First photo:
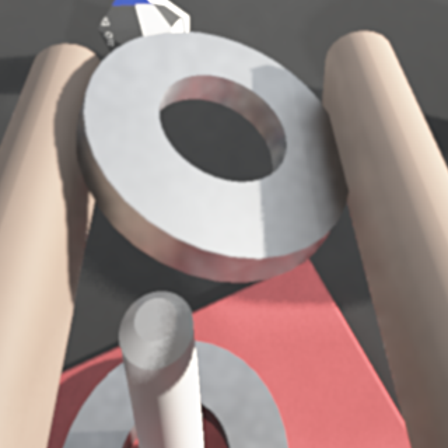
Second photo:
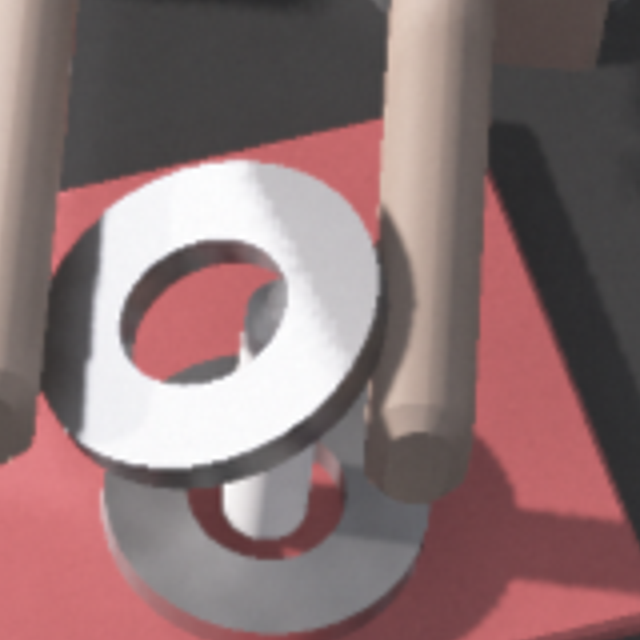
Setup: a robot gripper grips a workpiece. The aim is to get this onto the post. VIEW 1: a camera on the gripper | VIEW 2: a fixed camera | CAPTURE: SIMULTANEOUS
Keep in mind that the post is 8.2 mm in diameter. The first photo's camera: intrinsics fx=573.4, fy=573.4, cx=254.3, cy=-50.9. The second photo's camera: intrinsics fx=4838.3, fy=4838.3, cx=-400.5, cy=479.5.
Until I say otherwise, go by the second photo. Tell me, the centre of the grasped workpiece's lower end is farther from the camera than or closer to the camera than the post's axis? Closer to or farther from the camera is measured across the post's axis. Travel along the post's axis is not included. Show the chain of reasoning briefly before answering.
The second photo: lower end at [217, 337], post at [291, 304]
The first photo: lower end at [211, 148], post at [155, 319]
Let g be the gap along the axis, d the offset away from the second photo's camera, and s the offset to the right in the second photo
s ≈ -6.2 mm
In the second photo it looks -3.7 mm out along the axis: 0.53 g + 0.85 d + 0.01 s = -3.7
In the first photo it looks 15.4 mm out along the axis: 0.5 g - 0.84 d + 0.21 s = 15.4
Solving: g = 12.8 mm, d = -12.3 mm
So: closer
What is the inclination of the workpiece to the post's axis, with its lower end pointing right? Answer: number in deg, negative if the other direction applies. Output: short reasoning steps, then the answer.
Lower end at [217, 337]
10 mm back along its center line: [181, 276]
If it were straight, that would be at [224, 277]
The difference has a component of 42.4 px left
At about 11.49 px/mm, that's 42.4 / 11.49 = 3.7 mm
Its rear end leans asin(3.7 / 10) = 22° that way, so its lower end points right
So: 22
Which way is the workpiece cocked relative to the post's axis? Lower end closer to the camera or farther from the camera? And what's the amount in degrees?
closer, 1°
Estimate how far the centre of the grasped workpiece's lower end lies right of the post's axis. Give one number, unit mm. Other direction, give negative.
-6.2
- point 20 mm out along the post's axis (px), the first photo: [139, 195]
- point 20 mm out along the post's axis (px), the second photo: [307, 185]
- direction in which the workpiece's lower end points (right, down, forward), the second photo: [0.41, 0.51, 0.75]
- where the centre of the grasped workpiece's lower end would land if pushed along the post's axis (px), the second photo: [209, 409]
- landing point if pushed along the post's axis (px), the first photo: [214, 218]
